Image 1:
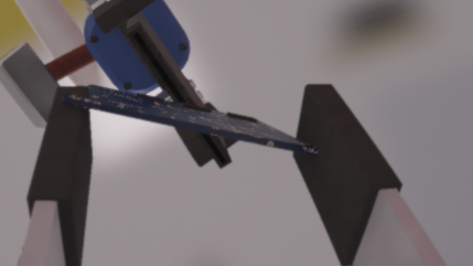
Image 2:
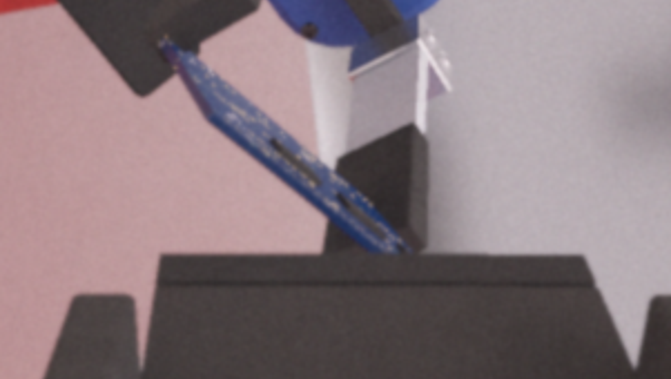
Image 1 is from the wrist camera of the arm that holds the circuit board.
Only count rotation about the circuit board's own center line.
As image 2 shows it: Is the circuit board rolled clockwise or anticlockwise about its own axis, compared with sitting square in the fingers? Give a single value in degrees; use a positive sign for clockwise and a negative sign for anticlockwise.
-13
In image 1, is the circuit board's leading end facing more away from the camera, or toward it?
away
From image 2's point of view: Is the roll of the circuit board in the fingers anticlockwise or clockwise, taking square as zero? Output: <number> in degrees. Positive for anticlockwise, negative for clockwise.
13
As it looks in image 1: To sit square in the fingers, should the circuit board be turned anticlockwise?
yes
